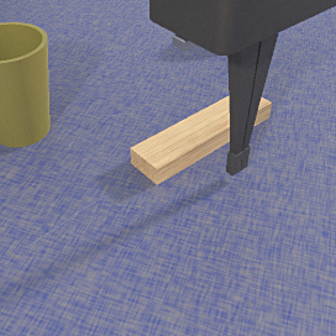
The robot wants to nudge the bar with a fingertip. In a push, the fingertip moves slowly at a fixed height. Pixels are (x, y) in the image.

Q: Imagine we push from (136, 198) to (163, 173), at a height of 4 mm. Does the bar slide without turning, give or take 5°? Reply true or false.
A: true
